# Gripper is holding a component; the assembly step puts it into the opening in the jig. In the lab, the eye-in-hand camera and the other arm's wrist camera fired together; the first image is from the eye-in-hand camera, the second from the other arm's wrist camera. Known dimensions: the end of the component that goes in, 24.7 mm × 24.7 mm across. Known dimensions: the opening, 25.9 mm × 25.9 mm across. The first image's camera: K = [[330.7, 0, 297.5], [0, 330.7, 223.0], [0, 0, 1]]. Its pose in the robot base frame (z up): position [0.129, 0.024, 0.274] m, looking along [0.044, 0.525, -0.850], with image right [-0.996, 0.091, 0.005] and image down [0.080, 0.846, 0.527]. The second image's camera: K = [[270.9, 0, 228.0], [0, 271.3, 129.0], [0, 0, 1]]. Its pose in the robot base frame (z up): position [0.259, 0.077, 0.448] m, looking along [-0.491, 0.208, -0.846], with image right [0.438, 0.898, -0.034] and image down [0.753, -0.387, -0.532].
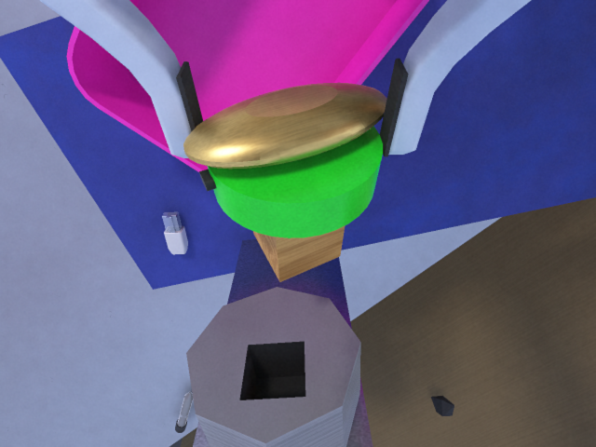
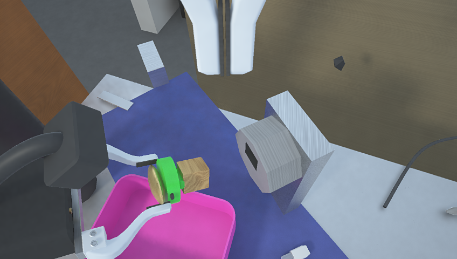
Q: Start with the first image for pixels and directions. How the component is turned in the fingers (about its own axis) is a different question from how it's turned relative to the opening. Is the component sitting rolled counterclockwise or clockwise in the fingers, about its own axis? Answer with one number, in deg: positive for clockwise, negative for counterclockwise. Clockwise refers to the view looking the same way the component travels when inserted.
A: -26
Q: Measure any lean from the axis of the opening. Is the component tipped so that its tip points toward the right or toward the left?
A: Its tip points toward the left.
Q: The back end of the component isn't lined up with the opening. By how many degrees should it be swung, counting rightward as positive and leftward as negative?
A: -2°
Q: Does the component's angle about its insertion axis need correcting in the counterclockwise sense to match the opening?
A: No.
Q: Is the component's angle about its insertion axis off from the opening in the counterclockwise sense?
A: Yes.
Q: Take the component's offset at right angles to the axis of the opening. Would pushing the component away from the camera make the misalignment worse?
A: Yes
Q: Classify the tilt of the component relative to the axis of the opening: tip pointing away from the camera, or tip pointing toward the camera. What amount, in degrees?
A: 17° away
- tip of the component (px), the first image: [295, 246]
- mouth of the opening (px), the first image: [274, 368]
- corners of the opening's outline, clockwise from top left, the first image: [247, 344], [304, 341], [305, 396], [239, 400]
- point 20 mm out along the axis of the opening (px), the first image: [267, 337]
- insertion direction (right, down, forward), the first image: [0.09, 0.85, 0.52]
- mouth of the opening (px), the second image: [251, 156]
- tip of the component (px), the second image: [205, 171]
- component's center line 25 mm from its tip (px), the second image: [183, 177]
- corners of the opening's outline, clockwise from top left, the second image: [245, 141], [257, 161], [256, 171], [245, 152]
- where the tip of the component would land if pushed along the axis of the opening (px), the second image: [244, 153]
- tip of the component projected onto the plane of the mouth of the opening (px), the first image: [305, 332]
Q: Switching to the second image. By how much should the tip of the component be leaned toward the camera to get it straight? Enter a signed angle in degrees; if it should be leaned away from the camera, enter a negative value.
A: 14°
